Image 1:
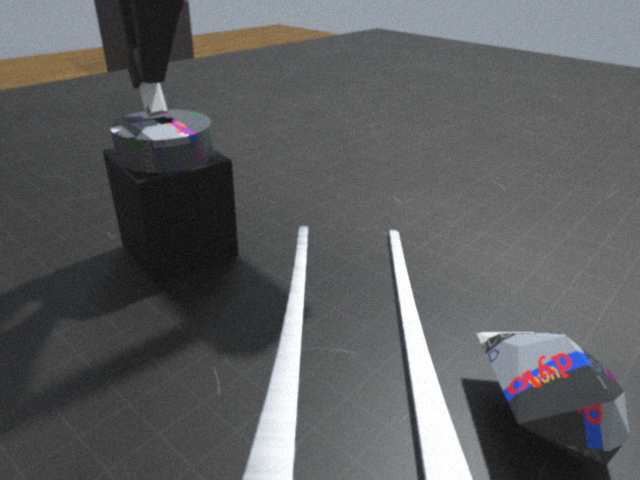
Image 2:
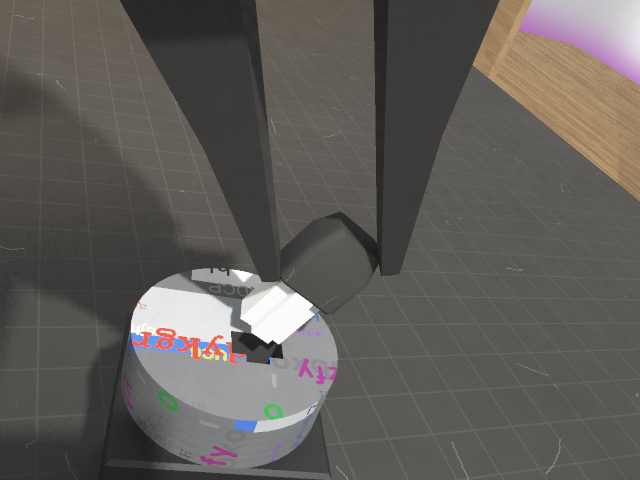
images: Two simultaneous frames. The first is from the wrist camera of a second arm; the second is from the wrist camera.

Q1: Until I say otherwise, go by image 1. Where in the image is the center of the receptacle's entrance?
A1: [162, 120]
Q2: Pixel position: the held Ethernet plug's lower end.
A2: [155, 113]
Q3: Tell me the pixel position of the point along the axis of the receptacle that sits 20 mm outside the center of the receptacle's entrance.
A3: [157, 80]
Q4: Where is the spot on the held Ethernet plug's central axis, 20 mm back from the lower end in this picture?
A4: [144, 73]
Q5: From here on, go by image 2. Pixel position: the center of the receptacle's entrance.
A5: [257, 344]
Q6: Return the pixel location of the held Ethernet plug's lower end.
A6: [259, 322]
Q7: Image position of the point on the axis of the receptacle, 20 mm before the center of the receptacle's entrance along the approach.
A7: [280, 279]
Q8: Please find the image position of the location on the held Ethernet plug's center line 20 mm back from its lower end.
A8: [319, 270]
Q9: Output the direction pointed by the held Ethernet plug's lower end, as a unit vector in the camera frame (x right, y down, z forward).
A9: [-0.69, 0.62, 0.36]
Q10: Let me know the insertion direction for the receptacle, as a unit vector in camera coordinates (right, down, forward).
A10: [-0.30, 0.79, 0.54]
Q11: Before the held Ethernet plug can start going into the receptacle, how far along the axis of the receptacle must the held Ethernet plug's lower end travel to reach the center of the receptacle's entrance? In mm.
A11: 4.0 mm
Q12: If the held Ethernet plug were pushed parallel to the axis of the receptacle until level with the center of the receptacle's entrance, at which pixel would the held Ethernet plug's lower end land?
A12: [255, 334]
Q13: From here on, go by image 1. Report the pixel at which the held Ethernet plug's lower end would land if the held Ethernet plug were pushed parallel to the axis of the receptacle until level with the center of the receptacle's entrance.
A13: [157, 121]
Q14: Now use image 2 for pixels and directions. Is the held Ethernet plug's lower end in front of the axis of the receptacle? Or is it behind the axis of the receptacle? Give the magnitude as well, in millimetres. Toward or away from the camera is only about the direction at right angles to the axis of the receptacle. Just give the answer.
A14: 3.0 mm behind
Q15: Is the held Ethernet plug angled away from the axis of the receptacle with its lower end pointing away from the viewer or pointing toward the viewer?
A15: toward
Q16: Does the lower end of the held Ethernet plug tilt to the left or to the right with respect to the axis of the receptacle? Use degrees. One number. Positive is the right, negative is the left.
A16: -25.8
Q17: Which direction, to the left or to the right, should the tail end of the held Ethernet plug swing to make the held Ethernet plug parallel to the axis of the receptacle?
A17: left
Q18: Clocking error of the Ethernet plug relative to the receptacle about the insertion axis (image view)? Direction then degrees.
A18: CW 6.7 deg
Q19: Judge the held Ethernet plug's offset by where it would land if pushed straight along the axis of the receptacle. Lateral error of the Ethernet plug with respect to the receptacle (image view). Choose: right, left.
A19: Left
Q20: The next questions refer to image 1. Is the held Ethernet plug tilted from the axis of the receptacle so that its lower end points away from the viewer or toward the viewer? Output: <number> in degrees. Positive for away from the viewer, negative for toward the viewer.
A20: -25.7
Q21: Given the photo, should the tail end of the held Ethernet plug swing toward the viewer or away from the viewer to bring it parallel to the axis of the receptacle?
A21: toward
